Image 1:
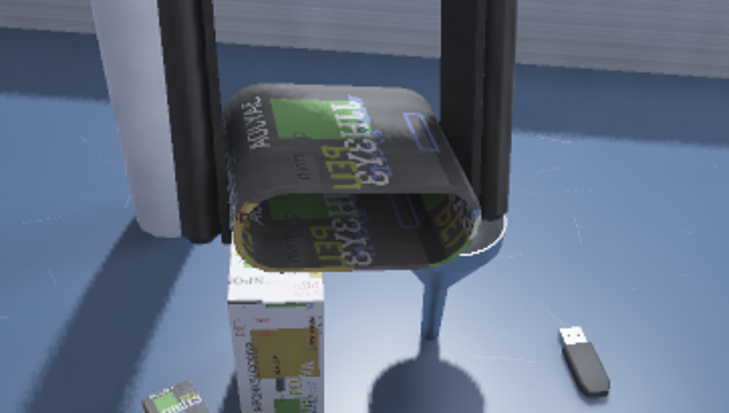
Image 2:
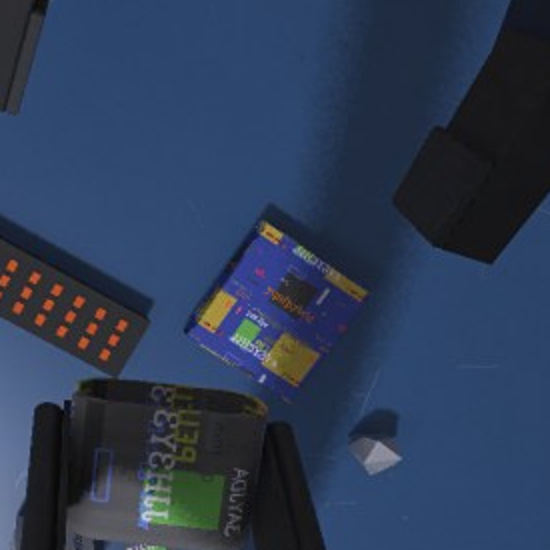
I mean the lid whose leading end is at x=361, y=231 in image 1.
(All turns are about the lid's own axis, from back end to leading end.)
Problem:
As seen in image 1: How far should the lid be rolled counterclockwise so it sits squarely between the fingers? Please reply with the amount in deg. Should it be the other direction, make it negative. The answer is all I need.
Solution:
4.7

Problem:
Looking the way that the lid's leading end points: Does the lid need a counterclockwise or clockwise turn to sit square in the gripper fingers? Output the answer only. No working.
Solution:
clockwise

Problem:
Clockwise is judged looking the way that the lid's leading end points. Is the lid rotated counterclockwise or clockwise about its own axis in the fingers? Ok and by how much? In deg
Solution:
counterclockwise, 4.7°
